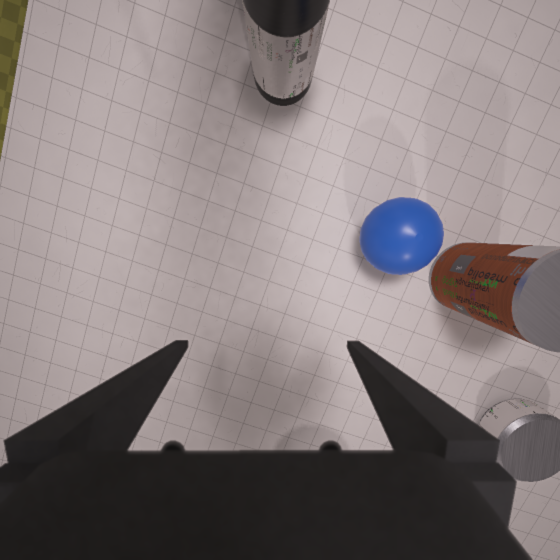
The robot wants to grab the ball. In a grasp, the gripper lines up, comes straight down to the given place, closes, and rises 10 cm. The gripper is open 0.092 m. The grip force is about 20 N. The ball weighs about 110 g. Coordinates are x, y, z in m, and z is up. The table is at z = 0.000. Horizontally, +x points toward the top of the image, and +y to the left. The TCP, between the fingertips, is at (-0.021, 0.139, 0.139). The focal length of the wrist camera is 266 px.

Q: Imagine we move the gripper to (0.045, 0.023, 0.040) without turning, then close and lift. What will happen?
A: It's held firmly, and lifts cleanly.

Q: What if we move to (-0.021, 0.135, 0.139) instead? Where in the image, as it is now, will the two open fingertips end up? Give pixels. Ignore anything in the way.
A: (194, 343) and (352, 343)

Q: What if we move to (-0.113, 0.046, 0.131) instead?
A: (338, 468) and (475, 467)

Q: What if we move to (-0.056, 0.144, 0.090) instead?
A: (204, 361) and (321, 361)

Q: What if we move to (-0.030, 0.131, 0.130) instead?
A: (206, 351) and (355, 352)
